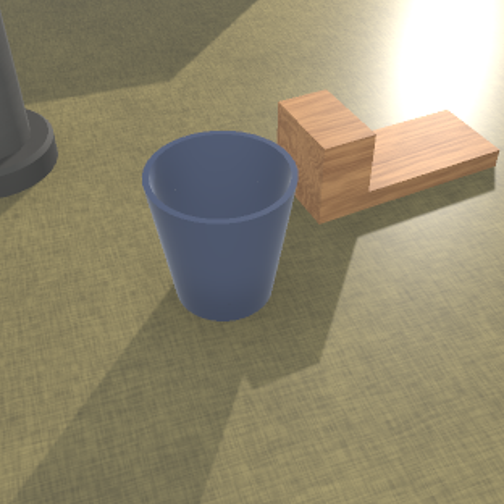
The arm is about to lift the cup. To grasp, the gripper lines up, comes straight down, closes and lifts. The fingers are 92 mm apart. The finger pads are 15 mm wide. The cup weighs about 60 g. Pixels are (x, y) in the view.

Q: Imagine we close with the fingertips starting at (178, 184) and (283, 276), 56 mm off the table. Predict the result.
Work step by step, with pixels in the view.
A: Way in: a finger hits the cup at (164, 152).
Answer: A finger hits the cup on the way in.
